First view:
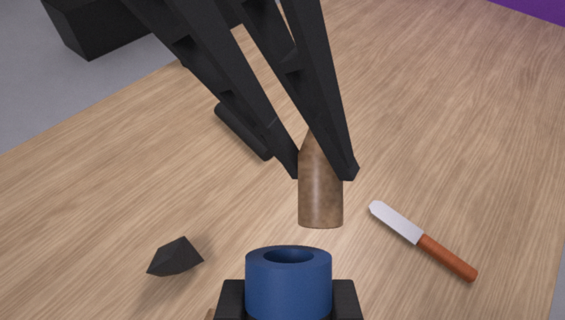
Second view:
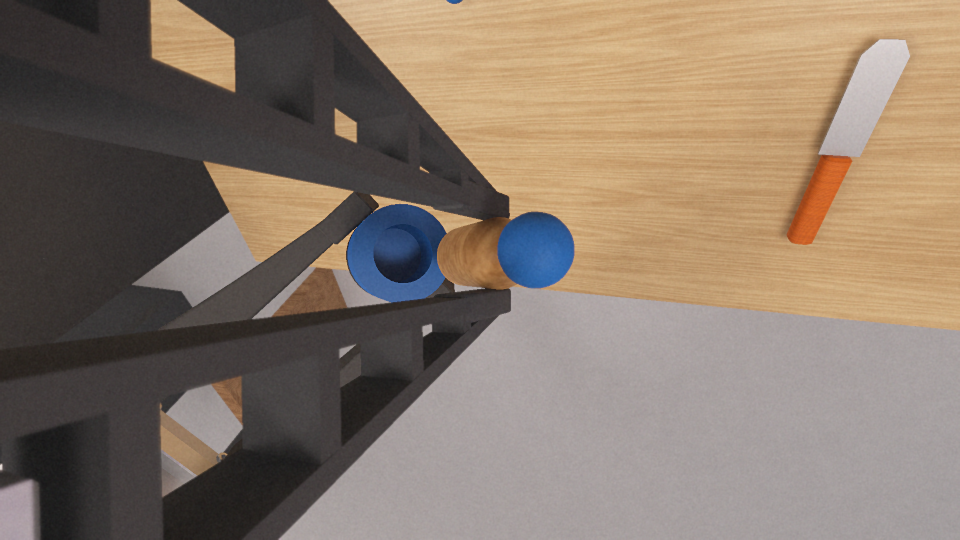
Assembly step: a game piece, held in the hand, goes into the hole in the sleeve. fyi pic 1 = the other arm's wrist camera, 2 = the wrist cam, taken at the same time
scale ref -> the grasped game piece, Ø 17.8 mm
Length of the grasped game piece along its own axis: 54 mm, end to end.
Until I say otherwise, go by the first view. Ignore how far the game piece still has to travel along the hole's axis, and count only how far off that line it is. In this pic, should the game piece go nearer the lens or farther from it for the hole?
Nearer

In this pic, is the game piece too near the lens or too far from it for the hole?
Too far

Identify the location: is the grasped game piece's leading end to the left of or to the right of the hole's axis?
right

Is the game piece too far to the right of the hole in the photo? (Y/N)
Y
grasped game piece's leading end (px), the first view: (320, 224)
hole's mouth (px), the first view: (288, 255)
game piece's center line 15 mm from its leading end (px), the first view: (320, 186)
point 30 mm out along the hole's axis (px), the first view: (288, 171)
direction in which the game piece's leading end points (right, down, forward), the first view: [0.00, 1.00, -0.02]
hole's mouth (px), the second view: (403, 253)
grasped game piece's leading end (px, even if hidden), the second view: (464, 256)
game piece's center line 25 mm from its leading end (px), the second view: (496, 253)
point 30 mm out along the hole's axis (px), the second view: (426, 249)
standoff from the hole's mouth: 9 mm
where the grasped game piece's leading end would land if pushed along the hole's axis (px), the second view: (456, 257)
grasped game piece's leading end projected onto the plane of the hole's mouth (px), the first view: (320, 247)
